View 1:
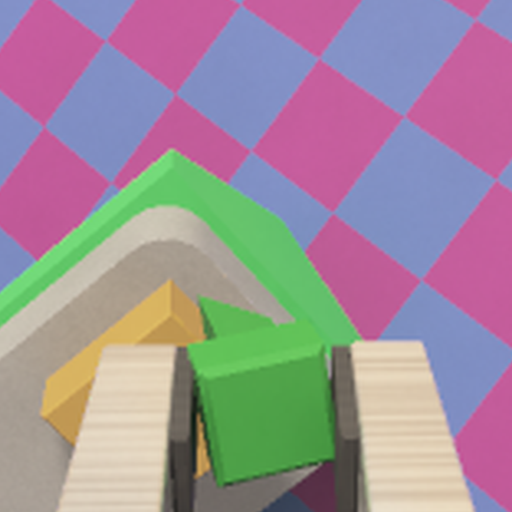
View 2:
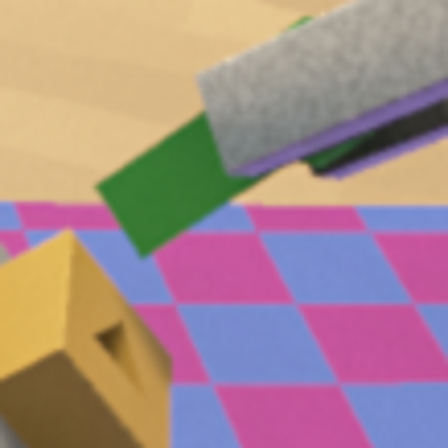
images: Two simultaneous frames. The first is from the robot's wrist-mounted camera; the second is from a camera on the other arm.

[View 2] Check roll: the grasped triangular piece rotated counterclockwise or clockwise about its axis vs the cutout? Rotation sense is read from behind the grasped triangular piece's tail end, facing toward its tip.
Clockwise
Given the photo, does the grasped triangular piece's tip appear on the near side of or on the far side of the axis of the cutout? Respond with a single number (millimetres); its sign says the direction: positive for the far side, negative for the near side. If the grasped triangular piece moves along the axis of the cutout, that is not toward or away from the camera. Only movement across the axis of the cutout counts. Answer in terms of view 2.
13.2
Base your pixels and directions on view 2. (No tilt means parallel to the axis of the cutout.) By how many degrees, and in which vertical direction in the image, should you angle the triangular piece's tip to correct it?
6° up
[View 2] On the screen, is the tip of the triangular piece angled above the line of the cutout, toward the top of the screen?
No
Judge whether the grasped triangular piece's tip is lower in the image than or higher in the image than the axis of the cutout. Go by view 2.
Higher
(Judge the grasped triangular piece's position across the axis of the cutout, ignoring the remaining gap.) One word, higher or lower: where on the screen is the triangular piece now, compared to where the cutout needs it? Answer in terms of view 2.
higher
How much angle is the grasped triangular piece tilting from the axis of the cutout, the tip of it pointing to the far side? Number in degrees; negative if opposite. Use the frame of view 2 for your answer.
-8
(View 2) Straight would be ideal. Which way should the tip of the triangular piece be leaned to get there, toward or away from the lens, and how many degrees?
Away from the lens, 8°
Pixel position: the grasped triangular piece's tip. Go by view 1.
(226, 327)
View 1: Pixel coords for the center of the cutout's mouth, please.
(159, 418)
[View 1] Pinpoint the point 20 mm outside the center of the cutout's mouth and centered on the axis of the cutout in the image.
(159, 490)
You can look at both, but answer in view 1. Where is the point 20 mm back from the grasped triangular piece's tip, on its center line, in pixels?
(250, 375)
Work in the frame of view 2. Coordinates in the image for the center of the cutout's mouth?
(120, 352)
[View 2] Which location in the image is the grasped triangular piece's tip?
(122, 222)
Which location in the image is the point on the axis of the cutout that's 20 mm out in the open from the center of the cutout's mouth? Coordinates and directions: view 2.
(260, 281)
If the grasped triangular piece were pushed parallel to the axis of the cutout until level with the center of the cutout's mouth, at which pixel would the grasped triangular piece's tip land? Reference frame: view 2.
(98, 236)
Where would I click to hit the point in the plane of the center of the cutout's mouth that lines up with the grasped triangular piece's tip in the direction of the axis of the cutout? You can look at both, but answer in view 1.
(225, 316)
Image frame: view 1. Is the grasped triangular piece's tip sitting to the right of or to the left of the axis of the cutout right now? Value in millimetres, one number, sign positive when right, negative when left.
10.6
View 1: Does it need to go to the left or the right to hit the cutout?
left
